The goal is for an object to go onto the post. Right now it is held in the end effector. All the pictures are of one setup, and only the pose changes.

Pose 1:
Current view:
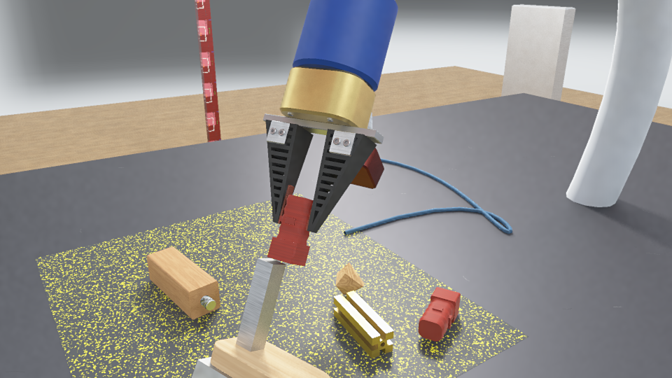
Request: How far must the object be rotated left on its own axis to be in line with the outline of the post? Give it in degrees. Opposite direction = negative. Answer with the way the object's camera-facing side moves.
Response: 7
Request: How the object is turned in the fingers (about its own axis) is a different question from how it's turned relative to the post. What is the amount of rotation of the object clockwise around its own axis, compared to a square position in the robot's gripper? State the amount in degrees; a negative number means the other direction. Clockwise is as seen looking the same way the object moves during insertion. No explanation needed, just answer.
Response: 0
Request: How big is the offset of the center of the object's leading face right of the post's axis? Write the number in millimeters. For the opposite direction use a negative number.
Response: 10.3
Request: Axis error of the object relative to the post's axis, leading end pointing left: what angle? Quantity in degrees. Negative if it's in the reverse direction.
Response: 1
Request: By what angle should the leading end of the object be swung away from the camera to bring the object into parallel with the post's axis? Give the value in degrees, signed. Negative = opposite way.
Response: 8
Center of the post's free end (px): x=272, y=261

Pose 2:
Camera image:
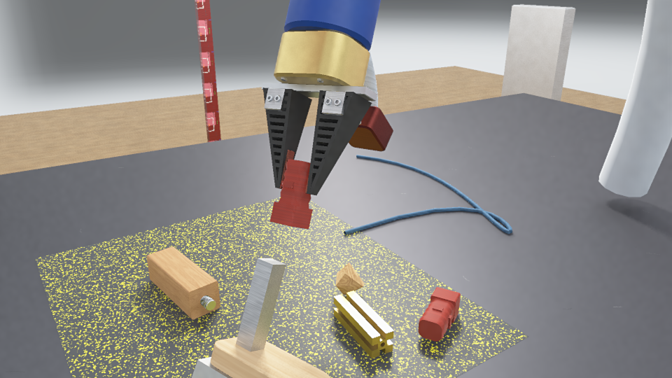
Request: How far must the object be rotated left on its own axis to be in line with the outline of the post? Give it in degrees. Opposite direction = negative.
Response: -3
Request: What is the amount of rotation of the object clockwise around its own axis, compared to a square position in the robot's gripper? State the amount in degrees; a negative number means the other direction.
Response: 3
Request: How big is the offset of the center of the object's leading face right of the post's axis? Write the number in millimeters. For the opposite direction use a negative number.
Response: 5.9
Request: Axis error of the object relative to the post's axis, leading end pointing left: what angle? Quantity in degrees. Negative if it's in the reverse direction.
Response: -3
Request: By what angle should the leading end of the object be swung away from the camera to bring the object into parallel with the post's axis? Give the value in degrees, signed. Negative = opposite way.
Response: 5
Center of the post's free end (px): x=272, y=261

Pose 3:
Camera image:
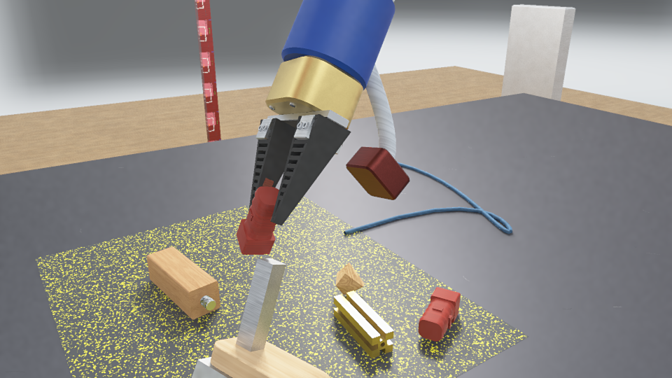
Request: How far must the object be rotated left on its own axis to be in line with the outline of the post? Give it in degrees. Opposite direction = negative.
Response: -25
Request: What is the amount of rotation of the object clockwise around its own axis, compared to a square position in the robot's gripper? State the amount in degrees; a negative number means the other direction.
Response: 5
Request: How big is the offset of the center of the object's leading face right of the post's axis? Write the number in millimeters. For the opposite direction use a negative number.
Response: -17.2
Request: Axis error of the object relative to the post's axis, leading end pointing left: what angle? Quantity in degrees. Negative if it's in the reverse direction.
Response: 5
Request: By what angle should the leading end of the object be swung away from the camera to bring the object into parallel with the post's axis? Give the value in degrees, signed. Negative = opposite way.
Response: -33
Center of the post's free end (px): x=272, y=261

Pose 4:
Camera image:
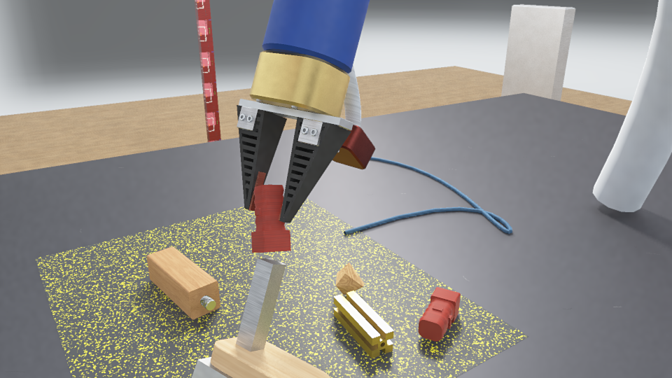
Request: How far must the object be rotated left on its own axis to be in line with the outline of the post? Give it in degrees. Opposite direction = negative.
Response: -23
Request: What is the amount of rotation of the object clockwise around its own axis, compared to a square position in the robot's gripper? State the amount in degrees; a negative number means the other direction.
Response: 22
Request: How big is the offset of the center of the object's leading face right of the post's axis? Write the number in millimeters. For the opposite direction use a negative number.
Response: -2.1
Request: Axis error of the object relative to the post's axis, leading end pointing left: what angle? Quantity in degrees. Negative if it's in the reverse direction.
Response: -17
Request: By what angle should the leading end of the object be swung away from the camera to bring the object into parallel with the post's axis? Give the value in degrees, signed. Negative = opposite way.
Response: 9
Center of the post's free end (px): x=272, y=261

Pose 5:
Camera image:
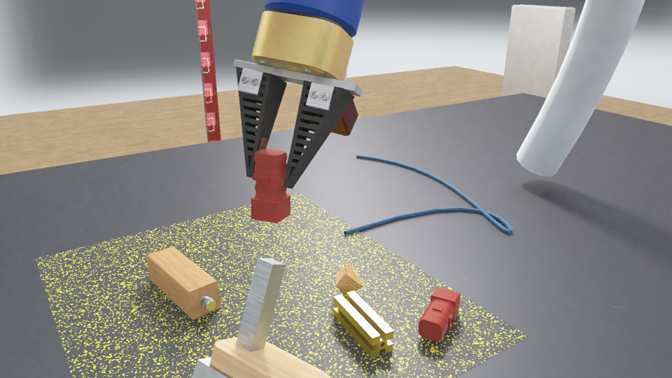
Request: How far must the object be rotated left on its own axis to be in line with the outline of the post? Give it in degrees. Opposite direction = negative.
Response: 14
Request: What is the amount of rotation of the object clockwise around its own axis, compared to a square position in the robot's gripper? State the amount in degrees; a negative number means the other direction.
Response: -1
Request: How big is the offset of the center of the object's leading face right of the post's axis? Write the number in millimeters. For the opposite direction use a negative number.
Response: -8.9
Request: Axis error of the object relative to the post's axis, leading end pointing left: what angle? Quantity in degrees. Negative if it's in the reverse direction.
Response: -14
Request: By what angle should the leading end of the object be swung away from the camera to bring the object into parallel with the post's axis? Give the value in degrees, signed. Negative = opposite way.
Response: -14
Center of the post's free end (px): x=272, y=261
